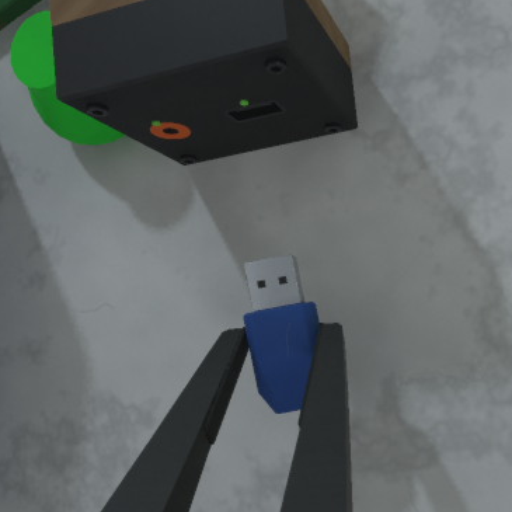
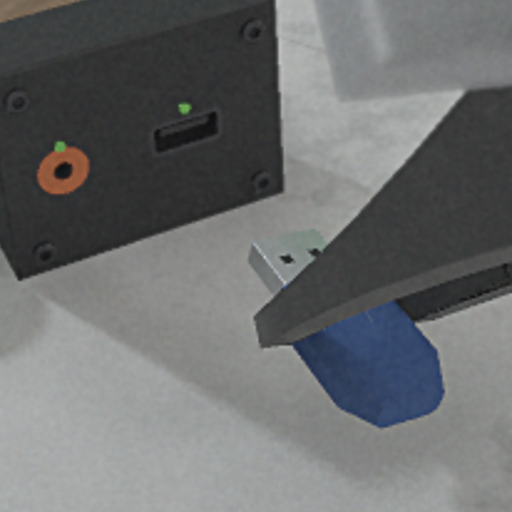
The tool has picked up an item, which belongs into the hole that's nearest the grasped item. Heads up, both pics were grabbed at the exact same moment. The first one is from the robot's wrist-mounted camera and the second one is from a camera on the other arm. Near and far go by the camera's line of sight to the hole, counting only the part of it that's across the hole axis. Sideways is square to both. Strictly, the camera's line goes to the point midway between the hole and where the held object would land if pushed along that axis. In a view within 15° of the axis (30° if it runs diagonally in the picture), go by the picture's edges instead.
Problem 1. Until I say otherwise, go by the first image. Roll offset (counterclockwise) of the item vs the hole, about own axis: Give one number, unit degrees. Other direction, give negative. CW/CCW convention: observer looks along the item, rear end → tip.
-11
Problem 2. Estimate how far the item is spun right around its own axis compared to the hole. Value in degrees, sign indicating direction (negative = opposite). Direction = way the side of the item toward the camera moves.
11
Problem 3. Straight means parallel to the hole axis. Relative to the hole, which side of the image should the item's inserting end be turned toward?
Right
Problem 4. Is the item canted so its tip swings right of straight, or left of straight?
Left
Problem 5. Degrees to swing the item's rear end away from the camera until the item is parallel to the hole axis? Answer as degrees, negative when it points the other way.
-5
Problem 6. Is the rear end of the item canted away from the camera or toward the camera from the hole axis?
Away
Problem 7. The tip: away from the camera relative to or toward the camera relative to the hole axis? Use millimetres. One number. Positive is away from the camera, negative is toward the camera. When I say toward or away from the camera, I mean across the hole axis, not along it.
0
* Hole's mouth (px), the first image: (255,111)
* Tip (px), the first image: (270,259)
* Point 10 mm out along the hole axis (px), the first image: (259,150)
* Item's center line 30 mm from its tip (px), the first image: (293,379)
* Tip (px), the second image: (280,244)
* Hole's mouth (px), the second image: (186,132)
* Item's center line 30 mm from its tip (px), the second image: (382,372)
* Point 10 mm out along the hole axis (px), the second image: (209,159)
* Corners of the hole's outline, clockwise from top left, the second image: (153,130), (216,110), (218,134), (156,153)
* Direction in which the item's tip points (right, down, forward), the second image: [-0.43, -0.58, 0.69]
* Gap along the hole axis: 38 mm
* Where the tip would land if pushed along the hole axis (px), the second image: (186,132)
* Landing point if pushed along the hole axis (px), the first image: (255,111)
